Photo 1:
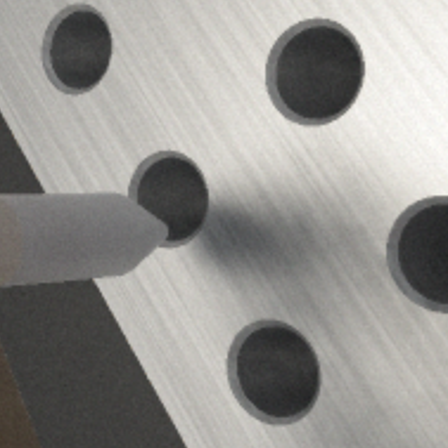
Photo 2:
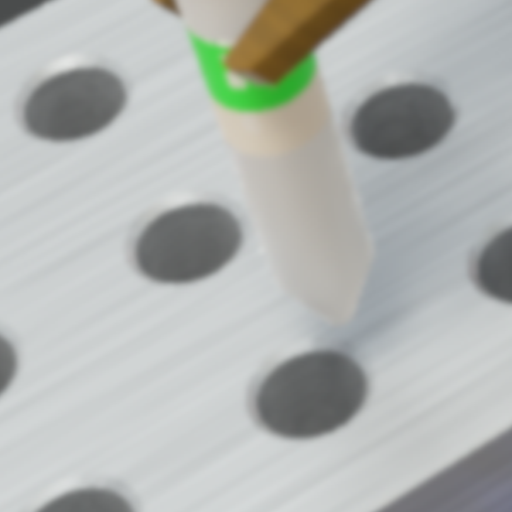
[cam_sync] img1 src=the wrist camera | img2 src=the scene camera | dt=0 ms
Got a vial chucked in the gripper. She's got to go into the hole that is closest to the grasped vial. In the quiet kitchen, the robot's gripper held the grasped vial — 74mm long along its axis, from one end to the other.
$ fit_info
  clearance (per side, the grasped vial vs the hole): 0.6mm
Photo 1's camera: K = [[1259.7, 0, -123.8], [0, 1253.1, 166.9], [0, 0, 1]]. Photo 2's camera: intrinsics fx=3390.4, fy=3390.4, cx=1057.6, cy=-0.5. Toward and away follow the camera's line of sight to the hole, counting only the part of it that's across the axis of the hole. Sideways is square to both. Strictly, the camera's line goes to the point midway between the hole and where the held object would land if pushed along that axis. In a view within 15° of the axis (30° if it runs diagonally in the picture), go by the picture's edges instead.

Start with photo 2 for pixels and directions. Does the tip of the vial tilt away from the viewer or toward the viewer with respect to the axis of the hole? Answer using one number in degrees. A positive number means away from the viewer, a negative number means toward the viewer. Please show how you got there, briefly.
If it were straight, the vial would be seen about 41° from end-on
It's seen about 40° from end-on
Its tail end leans 41 - 40 = 1° toward the viewer, so its tip points away from the viewer
Final answer: 1

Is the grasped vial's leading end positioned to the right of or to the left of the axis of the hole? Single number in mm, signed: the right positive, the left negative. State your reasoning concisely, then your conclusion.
Tip at (340, 315), hole at (309, 388)
Gap along the axis ≈ 7.8 mm
Pushed straight in, it lands at (353, 356)
Its miss has a component of 51.5 px to the right
Scale that way ≈ 8.56 px/mm
Offset = 51.5 / 8.56 = 6.0 mm
Final answer: 6.0

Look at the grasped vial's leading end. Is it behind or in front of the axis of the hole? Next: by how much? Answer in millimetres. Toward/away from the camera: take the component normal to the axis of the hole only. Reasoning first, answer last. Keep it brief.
Photo 2: tip at (340, 315), hole at (309, 388)
Photo 1: tip at (160, 231), hole at (167, 199)
Let g be the gap along the axis, d the offset away from photo 2's camera, and s the offset to the right in photo 2
s ≈ 6.0 mm
In photo 2 it looks 6.9 mm out along the axis: 0.64 g + 0.76 d - 0.01 s = 6.9
In photo 1 it looks 1.1 mm out along the axis: 0.59 g - 0.76 d - 0.26 s = 1.1
Solving: g = 7.8 mm, d = 2.6 mm
Final answer: 2.6 mm behind

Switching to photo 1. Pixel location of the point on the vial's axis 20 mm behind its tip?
(71, 236)

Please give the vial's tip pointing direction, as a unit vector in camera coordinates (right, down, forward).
[0.76, 0.00, 0.65]

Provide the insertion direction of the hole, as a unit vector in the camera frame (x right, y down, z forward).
[0.76, 0.01, 0.65]

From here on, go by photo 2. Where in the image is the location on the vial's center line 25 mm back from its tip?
(296, 179)

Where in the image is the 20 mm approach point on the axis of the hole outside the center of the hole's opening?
(273, 282)

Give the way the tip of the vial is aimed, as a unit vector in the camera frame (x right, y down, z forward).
[0.04, 0.68, 0.73]

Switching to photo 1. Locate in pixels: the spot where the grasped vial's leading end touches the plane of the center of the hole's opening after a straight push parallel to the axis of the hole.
(191, 230)

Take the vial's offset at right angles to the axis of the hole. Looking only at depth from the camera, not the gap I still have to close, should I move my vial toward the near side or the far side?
Toward the far side.

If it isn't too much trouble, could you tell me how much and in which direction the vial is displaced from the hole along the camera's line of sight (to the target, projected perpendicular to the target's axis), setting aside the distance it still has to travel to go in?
4.2 mm toward the camera

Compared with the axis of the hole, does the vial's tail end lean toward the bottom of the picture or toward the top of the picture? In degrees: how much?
0°
